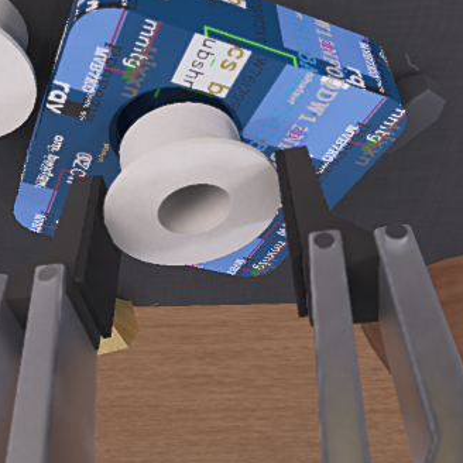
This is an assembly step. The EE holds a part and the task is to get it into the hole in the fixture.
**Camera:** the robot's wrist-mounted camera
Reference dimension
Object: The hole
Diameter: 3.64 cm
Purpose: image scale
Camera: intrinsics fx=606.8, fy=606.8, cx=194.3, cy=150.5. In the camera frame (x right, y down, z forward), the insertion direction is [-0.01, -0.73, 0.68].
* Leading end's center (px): [180, 150]
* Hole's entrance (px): [176, 137]
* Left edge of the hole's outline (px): [115, 137]
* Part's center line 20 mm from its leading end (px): [192, 199]
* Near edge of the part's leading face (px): [180, 103]
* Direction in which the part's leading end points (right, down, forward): [-0.18, -0.68, 0.71]
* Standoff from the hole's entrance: 3 mm
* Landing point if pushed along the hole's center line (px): [180, 141]
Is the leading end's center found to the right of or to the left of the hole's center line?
Right
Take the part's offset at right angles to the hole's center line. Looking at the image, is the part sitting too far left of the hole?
No
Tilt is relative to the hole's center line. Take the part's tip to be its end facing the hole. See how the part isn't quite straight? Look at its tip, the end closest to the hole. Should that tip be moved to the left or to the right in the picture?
Right
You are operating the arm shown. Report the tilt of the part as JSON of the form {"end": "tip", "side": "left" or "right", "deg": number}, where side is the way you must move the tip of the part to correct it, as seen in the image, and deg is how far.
{"end": "tip", "side": "right", "deg": 10}
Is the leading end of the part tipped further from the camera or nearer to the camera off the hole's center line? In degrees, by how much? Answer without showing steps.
Further, 4°
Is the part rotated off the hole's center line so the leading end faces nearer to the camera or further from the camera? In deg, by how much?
Further, 4°
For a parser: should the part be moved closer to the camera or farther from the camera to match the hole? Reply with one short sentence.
It should be moved closer to the camera.
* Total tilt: 10°
